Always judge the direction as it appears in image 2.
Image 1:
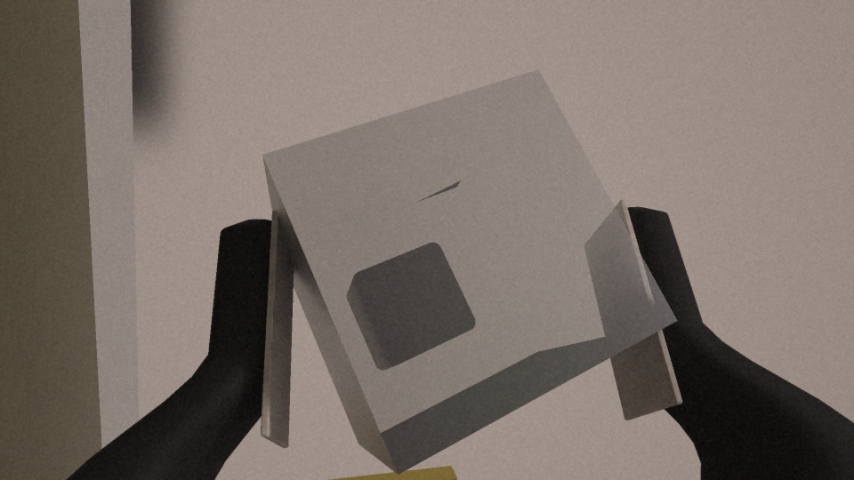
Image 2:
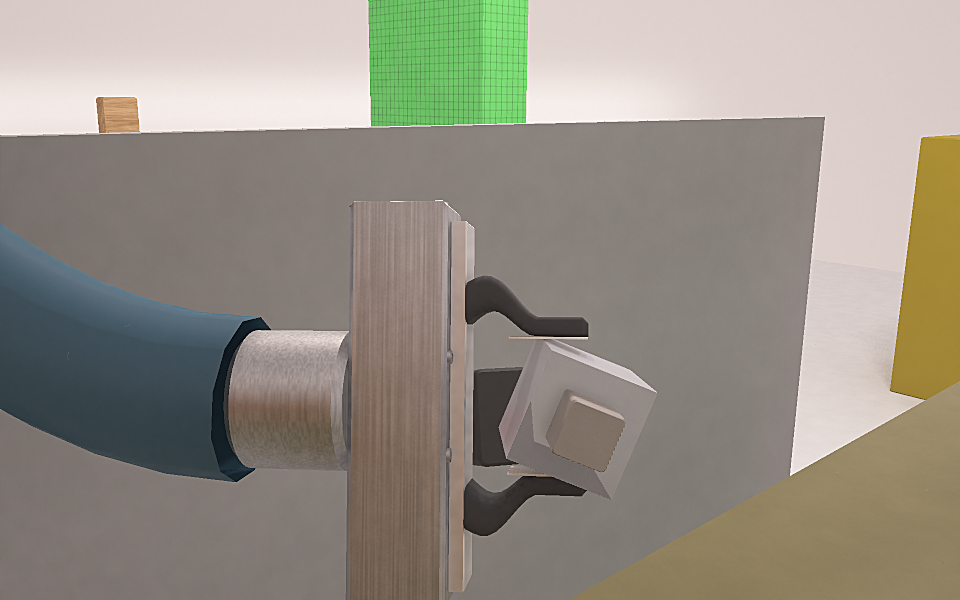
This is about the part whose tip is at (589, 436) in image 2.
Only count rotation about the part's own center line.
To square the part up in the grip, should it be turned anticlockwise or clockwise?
anticlockwise
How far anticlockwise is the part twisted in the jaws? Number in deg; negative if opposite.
-22
